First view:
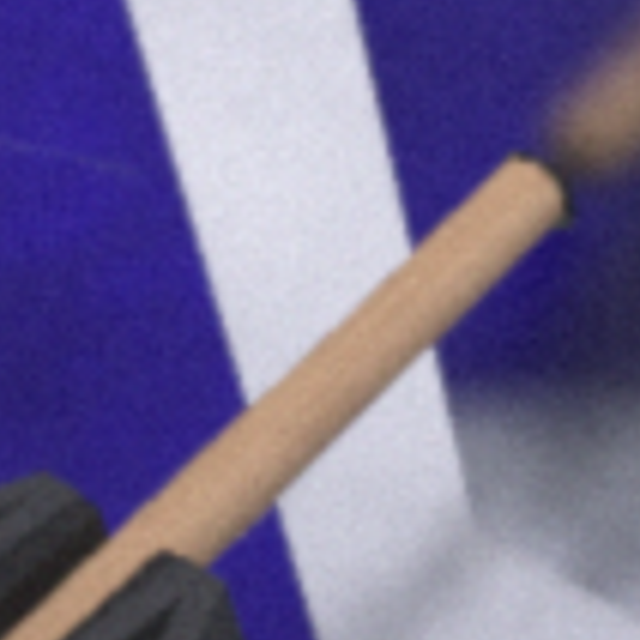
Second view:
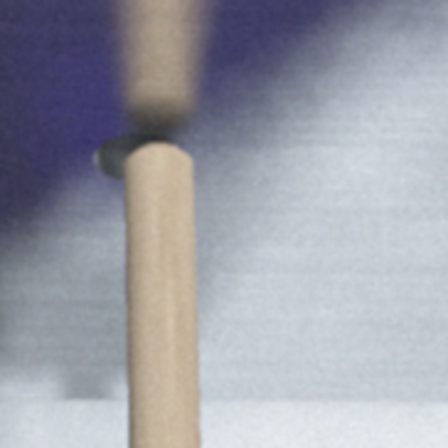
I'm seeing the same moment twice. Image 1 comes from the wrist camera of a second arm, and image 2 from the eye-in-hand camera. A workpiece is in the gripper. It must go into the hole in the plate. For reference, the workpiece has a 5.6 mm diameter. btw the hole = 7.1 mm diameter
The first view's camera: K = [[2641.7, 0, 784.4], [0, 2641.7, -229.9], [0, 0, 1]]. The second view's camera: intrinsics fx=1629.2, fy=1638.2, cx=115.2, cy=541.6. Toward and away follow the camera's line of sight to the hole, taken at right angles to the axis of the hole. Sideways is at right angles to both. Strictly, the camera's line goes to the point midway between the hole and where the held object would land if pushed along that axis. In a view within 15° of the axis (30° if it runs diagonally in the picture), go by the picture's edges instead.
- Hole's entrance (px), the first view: (539, 190)
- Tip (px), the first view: (540, 184)
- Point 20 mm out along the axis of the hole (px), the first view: (350, 360)
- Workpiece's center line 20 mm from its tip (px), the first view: (354, 364)
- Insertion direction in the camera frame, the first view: [0.59, -0.48, 0.65]
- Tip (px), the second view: (158, 156)
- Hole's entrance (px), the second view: (137, 159)
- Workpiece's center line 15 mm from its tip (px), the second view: (162, 324)
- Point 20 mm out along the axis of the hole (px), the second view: (136, 378)
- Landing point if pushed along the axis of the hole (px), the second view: (158, 142)
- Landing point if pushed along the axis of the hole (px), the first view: (551, 173)

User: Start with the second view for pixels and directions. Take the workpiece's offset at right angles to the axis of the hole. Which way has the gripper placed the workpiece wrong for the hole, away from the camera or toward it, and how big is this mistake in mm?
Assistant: Toward the camera, 2 mm.

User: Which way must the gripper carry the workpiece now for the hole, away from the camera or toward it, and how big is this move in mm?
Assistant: Away from the camera, 2 mm.

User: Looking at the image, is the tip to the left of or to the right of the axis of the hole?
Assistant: Right

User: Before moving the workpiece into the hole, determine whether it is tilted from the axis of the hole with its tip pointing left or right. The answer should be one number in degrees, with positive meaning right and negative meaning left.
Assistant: -1

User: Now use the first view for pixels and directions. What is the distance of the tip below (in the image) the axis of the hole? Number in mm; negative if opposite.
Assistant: 0
